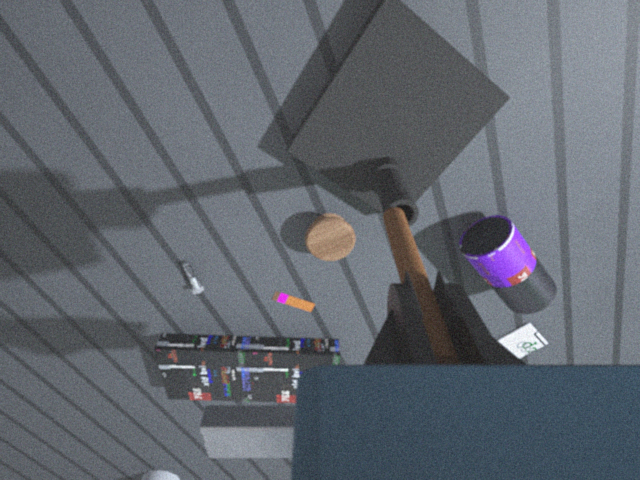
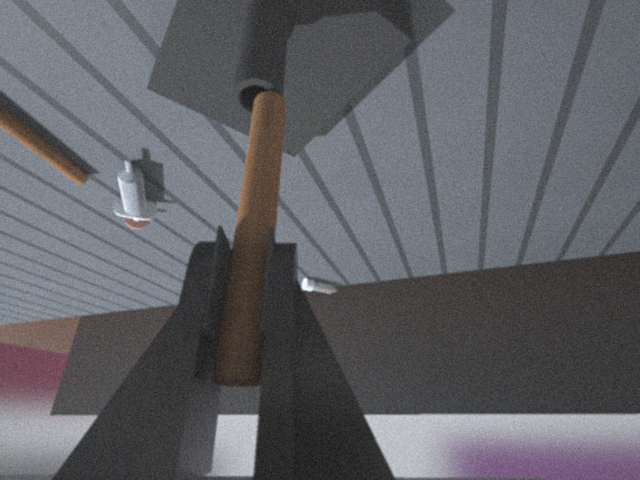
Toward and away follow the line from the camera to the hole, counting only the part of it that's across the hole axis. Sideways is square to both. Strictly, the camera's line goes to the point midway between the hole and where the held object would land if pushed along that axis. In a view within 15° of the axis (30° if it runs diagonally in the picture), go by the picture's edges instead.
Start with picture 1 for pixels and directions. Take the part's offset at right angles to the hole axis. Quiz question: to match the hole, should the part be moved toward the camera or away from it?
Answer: Away from it
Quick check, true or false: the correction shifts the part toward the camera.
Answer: False
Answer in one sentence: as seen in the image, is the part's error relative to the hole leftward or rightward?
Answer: Its error is leftward.
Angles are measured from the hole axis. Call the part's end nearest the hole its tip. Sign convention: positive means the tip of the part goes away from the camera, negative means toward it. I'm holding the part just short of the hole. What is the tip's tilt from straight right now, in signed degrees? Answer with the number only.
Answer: -3
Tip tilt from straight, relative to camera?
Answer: 3° toward the camera.
